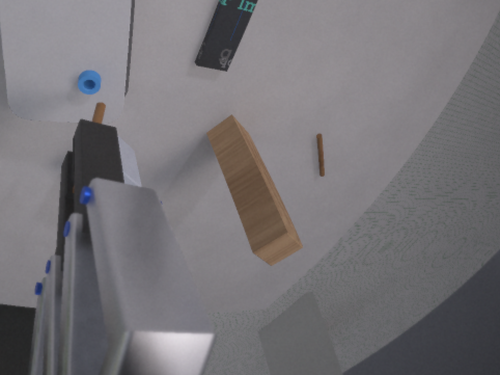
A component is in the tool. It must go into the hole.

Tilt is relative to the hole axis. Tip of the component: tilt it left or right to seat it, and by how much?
Left by 7°
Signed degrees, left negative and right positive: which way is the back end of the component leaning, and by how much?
-7°
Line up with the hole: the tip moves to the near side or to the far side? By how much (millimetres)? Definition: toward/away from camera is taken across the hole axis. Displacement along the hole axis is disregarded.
1.5 mm to the near side
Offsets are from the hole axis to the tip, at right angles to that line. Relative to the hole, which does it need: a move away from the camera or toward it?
toward
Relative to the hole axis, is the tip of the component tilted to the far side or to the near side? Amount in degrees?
3° to the near side
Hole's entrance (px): (89, 85)
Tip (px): (100, 105)
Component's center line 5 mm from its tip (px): (98, 113)
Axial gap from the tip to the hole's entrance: 12.5 mm
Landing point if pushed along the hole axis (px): (101, 88)
